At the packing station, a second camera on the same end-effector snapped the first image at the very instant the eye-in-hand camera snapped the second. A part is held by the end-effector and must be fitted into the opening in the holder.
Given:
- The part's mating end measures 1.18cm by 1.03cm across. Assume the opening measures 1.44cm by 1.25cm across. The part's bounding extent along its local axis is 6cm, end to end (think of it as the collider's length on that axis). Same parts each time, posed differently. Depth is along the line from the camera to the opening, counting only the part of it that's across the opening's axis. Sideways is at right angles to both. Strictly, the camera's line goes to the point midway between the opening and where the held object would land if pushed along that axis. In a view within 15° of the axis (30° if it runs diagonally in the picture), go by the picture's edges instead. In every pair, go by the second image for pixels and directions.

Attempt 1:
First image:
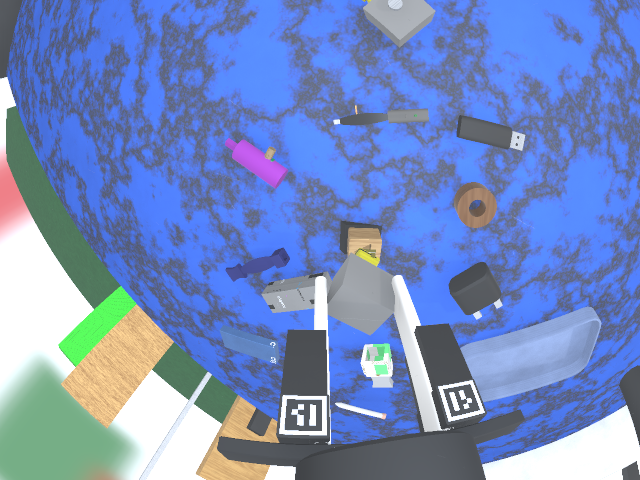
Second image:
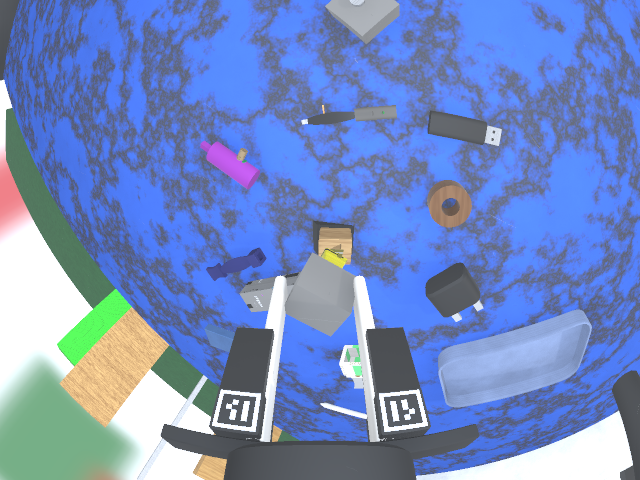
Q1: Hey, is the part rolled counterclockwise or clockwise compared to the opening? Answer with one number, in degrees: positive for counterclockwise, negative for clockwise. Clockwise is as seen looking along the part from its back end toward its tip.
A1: -26
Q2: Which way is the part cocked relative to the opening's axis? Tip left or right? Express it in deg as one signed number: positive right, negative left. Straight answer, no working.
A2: +11
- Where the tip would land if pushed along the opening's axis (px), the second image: (335, 245)

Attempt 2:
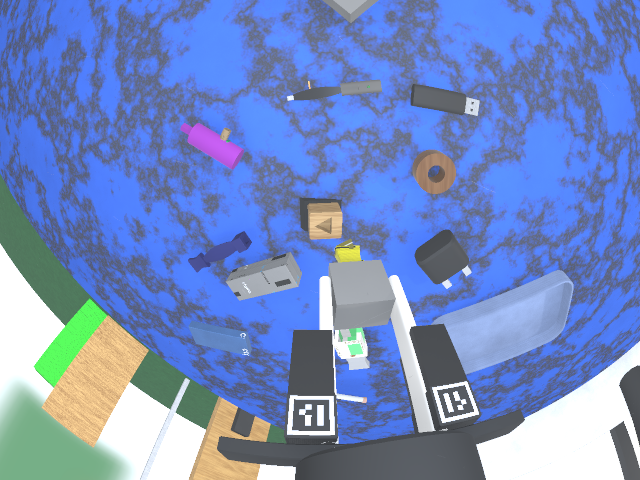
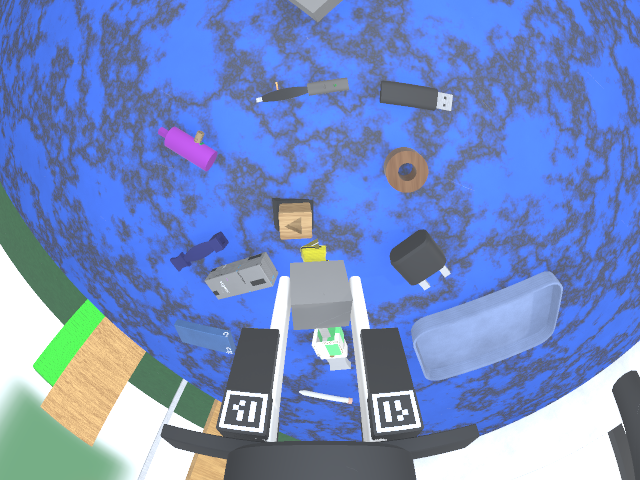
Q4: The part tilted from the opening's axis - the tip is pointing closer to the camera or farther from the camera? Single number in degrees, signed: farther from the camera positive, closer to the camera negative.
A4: -8
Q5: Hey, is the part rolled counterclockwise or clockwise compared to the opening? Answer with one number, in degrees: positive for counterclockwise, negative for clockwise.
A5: 0
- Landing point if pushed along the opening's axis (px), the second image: (310, 230)

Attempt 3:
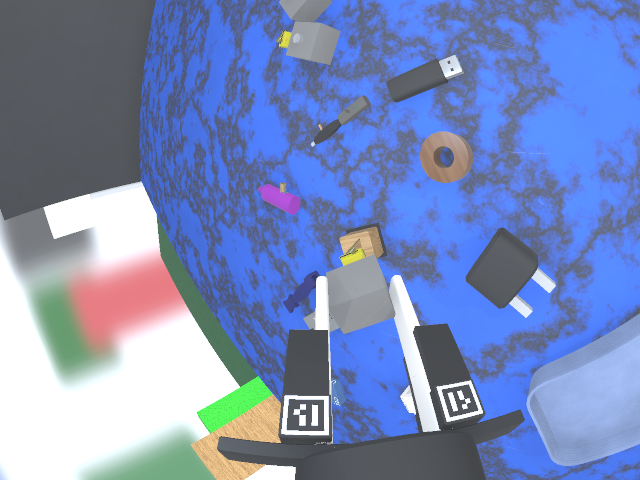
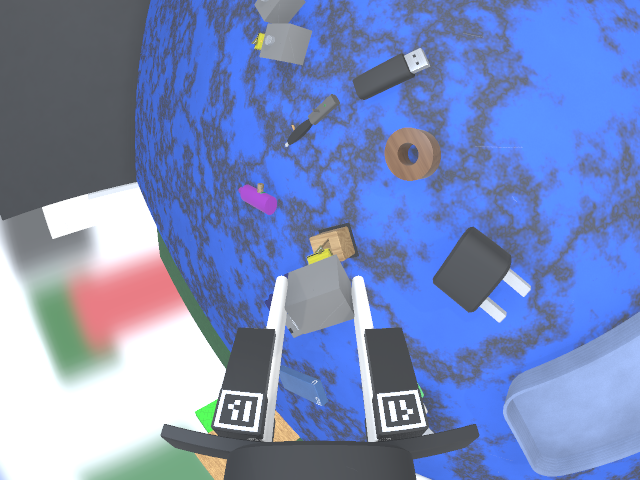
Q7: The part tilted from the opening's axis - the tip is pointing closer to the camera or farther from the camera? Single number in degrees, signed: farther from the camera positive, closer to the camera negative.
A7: +20
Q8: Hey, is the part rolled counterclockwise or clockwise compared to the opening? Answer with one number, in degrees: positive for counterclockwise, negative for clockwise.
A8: +1
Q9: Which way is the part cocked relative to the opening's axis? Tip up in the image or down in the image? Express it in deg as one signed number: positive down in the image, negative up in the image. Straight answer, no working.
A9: -28
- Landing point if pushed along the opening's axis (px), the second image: (326, 249)

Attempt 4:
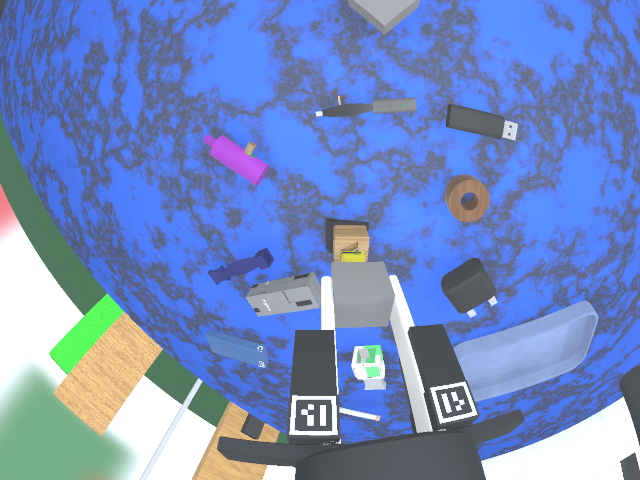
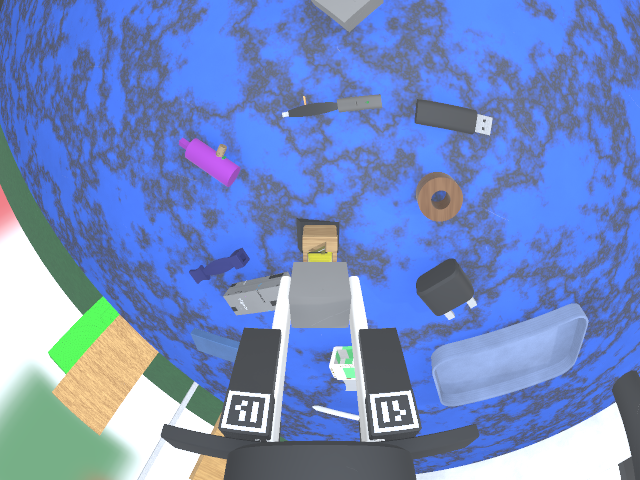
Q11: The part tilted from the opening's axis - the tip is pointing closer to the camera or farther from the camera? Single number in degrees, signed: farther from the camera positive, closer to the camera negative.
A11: 0
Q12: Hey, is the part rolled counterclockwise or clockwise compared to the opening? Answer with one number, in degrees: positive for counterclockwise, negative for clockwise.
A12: 0
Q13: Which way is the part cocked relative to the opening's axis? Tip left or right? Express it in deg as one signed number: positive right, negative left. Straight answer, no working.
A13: 0
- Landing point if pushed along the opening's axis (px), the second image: (320, 250)

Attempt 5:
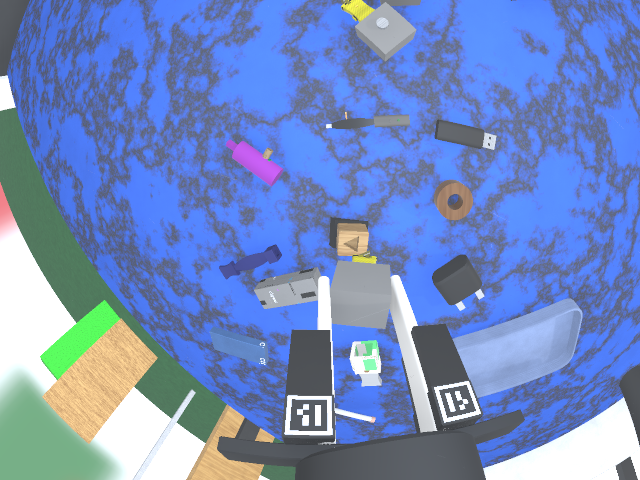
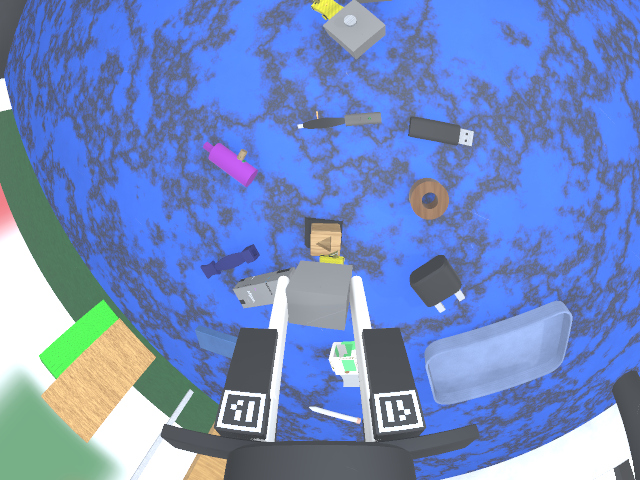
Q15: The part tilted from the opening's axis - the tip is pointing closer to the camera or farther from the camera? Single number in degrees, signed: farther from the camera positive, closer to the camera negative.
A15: +1
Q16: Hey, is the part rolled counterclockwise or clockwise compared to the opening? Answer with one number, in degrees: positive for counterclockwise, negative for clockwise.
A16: +2
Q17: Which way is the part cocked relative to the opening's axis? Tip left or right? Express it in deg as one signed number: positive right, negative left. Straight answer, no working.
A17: +11
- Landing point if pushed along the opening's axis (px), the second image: (331, 239)
